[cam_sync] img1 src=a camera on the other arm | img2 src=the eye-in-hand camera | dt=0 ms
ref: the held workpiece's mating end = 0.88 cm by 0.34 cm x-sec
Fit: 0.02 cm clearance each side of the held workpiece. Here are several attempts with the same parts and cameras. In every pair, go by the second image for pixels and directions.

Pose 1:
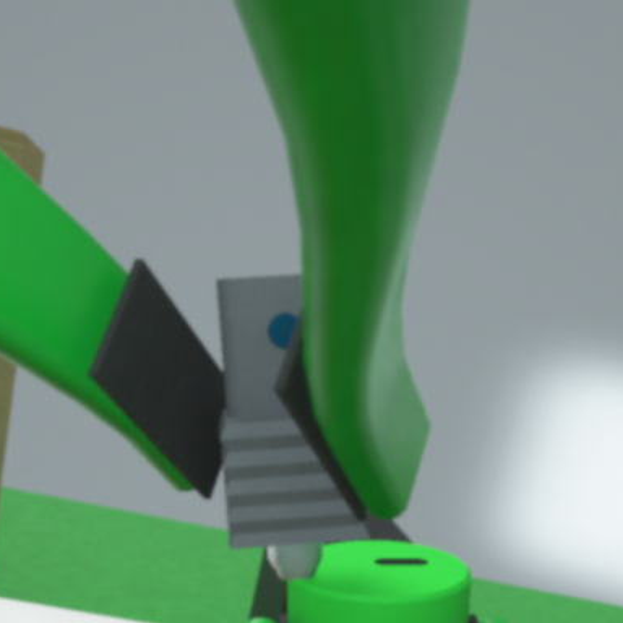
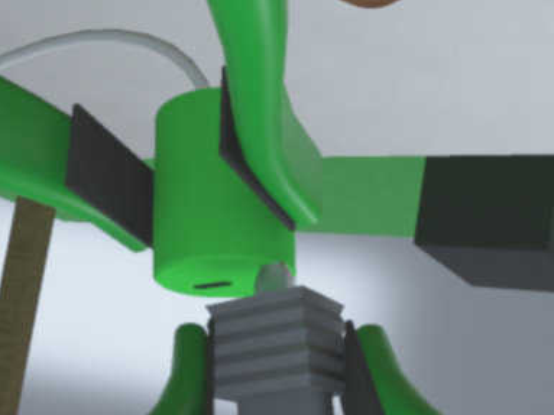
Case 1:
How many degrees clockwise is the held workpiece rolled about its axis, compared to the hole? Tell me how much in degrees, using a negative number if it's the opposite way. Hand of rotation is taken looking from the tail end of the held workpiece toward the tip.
-5.3
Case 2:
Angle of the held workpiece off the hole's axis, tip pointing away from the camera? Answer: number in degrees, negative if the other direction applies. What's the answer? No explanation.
+0.1
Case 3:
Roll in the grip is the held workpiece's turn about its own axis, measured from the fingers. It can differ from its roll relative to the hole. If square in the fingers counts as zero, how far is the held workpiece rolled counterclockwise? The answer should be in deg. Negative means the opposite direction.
+31.5
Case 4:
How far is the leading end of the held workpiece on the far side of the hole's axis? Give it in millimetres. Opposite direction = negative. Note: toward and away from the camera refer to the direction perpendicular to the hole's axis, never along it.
-15.1
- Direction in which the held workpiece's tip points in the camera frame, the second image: [-0.06, -0.97, 0.25]
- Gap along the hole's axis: 0.3 mm

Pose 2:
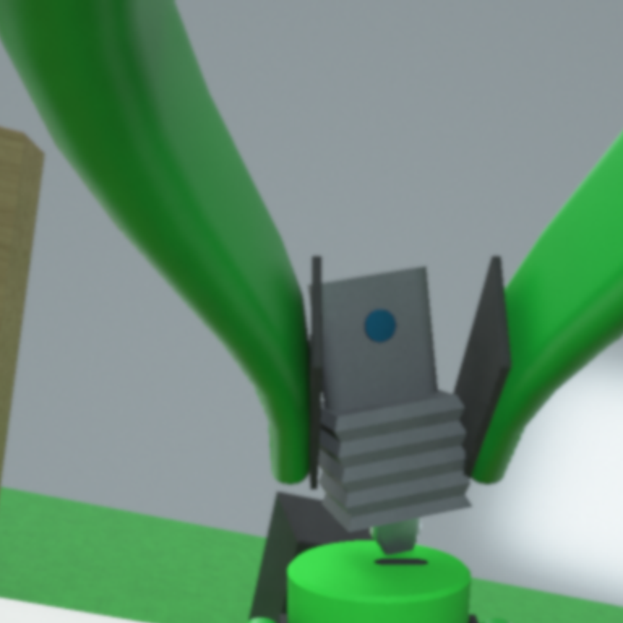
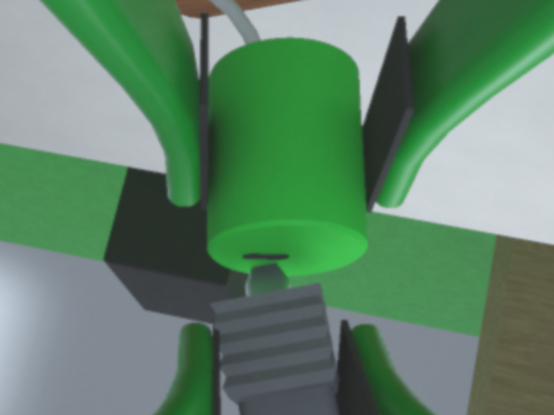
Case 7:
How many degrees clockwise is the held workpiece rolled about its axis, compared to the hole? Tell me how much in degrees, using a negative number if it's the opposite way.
-11.2
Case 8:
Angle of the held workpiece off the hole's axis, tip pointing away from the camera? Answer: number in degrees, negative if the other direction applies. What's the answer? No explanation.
-0.5
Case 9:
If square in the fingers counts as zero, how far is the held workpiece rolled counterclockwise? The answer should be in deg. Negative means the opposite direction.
+11.2
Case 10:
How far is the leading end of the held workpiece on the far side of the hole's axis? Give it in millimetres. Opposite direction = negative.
+4.1
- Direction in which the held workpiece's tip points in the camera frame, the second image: [-0.15, -0.95, 0.26]
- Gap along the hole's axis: 0.5 mm

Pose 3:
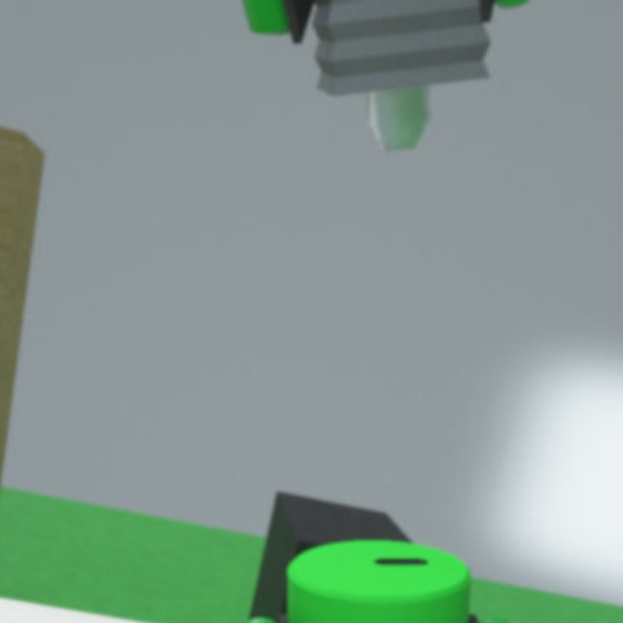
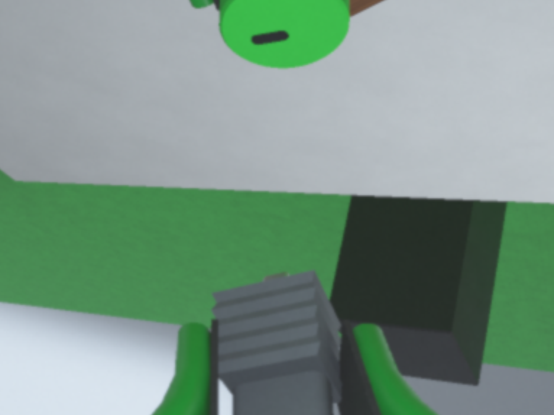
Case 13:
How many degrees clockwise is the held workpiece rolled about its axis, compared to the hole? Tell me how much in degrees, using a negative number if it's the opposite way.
-4.5
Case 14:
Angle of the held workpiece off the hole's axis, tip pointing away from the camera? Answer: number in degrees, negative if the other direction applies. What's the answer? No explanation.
+13.1
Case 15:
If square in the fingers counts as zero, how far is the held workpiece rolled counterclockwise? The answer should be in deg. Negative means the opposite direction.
+22.0
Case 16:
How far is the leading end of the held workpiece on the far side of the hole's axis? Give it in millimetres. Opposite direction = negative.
-1.7
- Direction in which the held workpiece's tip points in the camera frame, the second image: [0.00, -0.82, 0.58]
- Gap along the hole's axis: 62.9 mm
